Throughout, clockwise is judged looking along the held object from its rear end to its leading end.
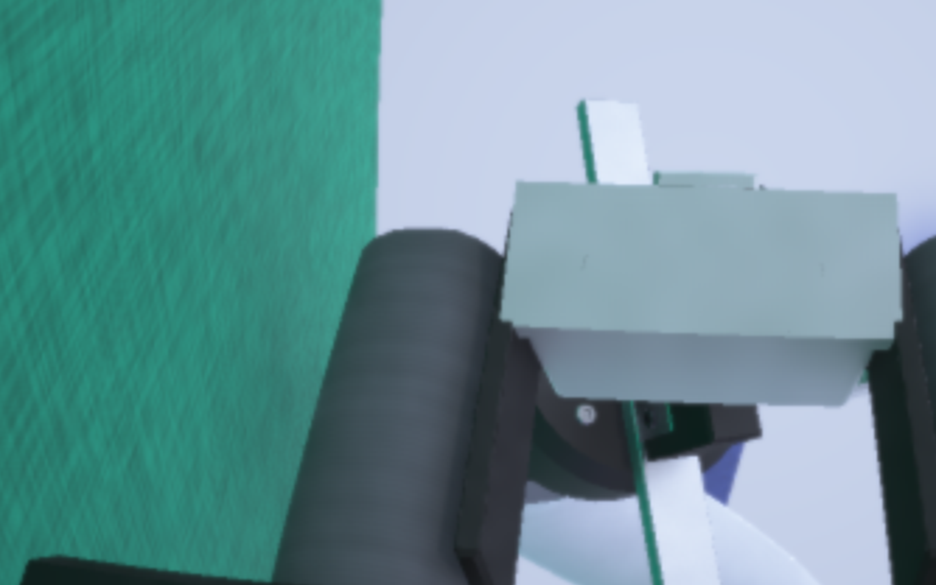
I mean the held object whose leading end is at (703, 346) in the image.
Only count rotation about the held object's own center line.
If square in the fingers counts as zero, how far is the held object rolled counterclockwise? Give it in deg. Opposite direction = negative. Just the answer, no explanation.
-2
